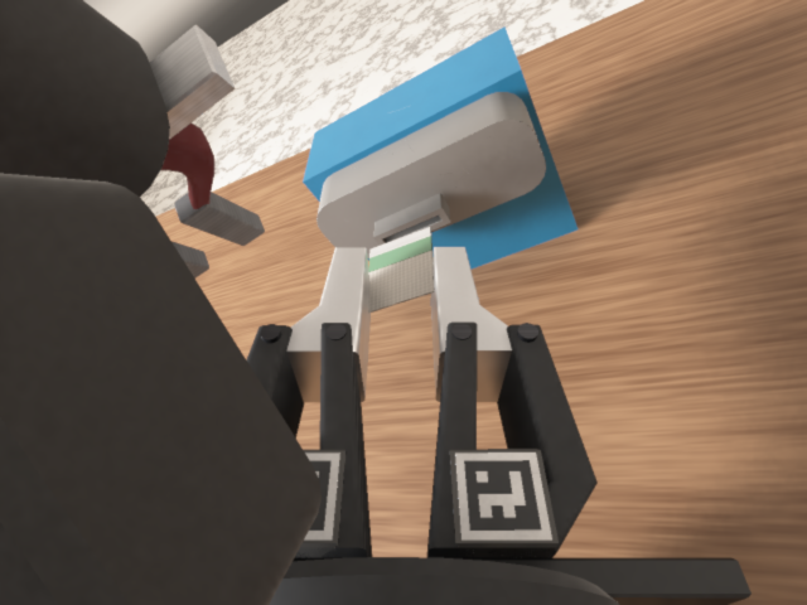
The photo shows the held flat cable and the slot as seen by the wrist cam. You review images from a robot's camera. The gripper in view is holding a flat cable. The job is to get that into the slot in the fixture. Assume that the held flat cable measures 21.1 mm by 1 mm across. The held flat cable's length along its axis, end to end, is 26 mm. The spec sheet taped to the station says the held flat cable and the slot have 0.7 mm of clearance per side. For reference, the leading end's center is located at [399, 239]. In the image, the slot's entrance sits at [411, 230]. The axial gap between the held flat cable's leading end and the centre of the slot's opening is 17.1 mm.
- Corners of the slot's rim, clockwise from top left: [382, 239], [438, 215], [441, 220], [386, 243]
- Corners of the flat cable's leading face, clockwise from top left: [370, 249], [429, 226], [431, 229], [371, 251]
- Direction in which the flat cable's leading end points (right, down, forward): [-0.01, -0.78, 0.63]
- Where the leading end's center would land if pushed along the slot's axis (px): [400, 205]
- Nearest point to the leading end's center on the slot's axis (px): [412, 263]
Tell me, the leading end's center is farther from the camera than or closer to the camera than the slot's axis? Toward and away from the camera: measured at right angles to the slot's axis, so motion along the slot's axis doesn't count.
Closer
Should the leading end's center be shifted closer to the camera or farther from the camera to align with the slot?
Farther
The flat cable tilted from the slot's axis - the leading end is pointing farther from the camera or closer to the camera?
Closer
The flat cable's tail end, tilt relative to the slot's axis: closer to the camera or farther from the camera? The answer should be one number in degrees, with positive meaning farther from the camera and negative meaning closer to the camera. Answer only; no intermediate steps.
+2
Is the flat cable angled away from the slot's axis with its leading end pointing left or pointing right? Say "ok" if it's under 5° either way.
ok
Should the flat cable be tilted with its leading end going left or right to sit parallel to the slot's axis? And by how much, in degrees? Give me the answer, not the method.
0°
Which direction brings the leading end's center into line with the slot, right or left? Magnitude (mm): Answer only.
4 mm right
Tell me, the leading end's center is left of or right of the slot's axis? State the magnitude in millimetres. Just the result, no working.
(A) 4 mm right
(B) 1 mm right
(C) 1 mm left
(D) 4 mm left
D
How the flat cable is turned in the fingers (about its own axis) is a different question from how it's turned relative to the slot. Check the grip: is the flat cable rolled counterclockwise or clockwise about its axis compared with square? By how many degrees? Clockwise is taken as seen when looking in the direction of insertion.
26° counterclockwise
